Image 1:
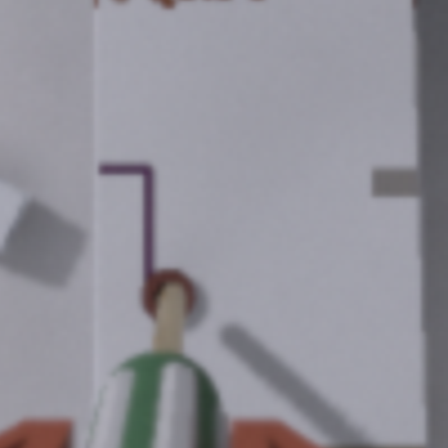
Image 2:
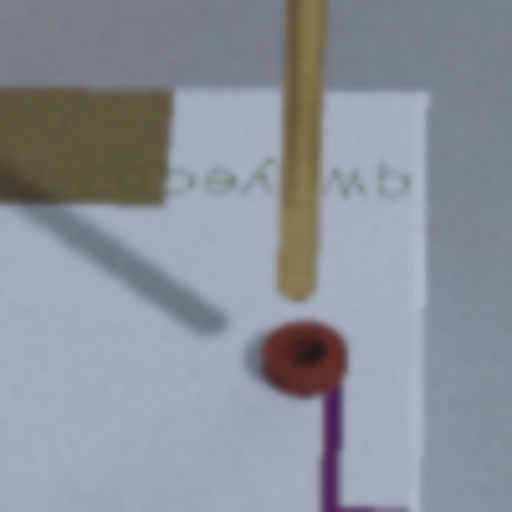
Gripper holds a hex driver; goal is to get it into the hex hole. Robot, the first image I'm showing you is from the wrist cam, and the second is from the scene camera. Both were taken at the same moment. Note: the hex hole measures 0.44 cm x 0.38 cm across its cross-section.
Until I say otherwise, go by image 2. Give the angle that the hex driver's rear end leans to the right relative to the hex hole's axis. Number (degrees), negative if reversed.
3
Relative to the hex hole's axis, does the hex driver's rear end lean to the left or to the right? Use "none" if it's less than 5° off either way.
none
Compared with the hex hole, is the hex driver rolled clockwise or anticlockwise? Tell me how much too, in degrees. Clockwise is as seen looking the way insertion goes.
Hard to tell from this view: somewhere between 23° clockwise and 16° anticlockwise. I'd look again from closer, or from another side.
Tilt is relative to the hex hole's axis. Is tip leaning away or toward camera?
toward
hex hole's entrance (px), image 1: (168, 296)
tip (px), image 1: (173, 296)
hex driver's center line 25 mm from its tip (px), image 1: (168, 335)
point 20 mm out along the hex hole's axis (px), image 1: (170, 296)
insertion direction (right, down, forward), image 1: [-0.04, 0.18, 0.98]
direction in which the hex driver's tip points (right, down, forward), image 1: [0.00, 0.00, 1.00]
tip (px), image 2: (296, 292)
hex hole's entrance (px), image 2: (304, 350)
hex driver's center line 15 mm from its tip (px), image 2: (301, 147)
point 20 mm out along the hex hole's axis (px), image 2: (301, 186)
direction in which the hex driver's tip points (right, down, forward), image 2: [-0.02, 0.83, 0.56]
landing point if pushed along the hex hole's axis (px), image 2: (298, 349)
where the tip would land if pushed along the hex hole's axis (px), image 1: (172, 296)
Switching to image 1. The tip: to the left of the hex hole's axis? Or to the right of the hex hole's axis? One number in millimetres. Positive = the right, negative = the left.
1
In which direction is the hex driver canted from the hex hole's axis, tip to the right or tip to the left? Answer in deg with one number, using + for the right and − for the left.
2
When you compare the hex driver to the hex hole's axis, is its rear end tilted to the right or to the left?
left
